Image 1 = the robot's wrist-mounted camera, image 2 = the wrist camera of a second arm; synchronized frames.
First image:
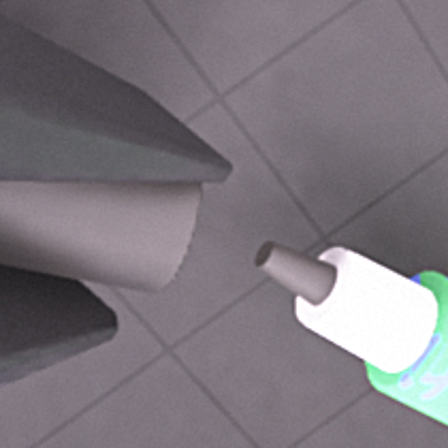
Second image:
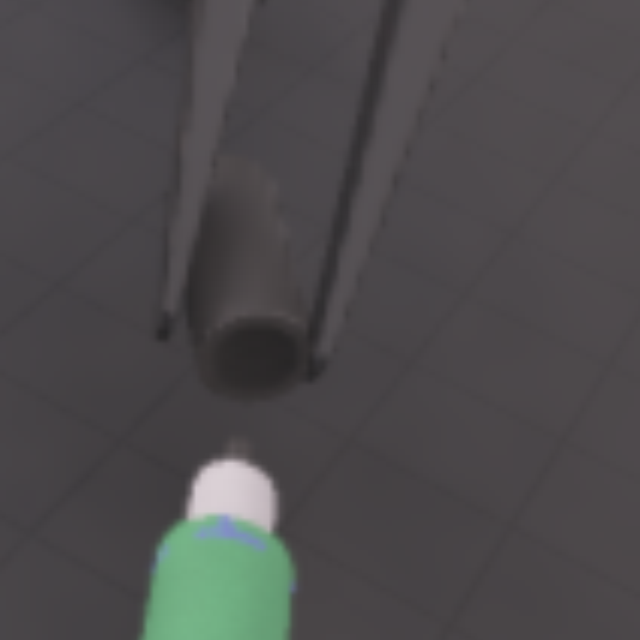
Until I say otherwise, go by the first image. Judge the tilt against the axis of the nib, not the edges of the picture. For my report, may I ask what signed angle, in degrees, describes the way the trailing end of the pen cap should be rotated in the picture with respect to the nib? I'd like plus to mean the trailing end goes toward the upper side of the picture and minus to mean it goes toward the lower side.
+14°

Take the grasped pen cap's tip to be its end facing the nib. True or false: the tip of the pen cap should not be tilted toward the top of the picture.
True

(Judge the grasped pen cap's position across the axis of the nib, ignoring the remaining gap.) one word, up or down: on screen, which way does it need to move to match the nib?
up

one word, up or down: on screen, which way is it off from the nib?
down

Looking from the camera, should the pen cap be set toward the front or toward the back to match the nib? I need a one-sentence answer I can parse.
It should be set toward the back.

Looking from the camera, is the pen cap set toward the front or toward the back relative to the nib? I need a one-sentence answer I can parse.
It is set toward the front.
